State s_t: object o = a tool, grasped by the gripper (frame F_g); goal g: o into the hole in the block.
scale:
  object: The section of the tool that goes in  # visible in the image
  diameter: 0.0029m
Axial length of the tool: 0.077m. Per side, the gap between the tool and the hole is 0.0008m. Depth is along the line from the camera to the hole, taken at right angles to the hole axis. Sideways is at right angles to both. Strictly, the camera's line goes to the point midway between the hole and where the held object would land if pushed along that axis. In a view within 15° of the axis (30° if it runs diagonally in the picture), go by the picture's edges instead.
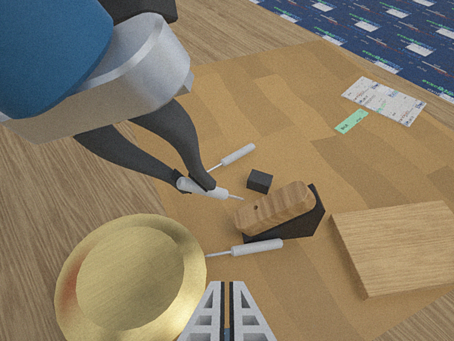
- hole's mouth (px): (255, 207)
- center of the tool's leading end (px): (245, 200)
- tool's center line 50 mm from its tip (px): (205, 189)
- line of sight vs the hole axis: 38°
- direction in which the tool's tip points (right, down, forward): [0.66, 0.24, 0.71]
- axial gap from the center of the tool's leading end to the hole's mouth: 14.8 mm
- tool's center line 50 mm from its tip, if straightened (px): (212, 174)
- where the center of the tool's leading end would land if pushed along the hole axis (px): (253, 206)

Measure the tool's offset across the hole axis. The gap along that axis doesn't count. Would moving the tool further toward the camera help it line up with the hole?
Yes

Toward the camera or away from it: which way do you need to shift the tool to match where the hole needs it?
Toward

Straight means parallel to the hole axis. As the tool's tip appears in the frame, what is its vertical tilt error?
Tip tilted up

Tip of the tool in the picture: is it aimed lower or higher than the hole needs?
higher

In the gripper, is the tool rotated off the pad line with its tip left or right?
right
